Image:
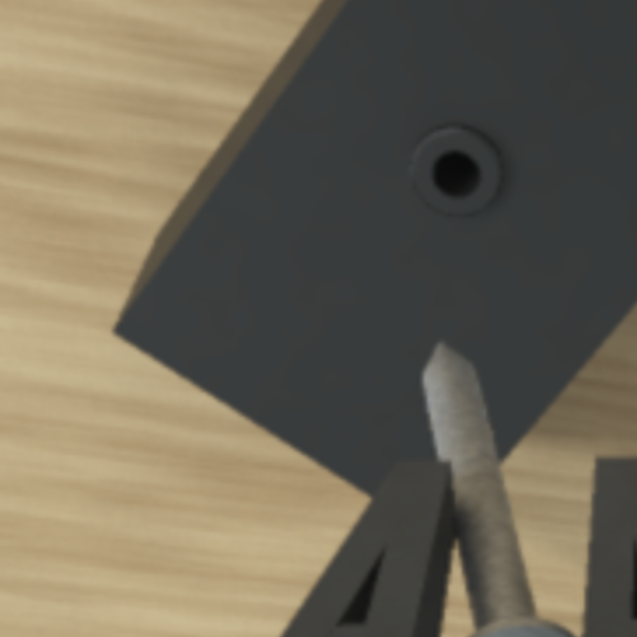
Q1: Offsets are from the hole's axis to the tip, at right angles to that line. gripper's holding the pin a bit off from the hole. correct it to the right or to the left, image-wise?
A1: to the left
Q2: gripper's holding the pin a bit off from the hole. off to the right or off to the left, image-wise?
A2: to the right
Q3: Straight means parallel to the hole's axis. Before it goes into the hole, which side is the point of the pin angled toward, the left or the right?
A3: It's angled toward the left.
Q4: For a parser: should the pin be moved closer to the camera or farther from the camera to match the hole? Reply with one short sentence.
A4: It should be moved closer to the camera.
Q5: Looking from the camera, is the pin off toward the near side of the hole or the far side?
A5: Far side
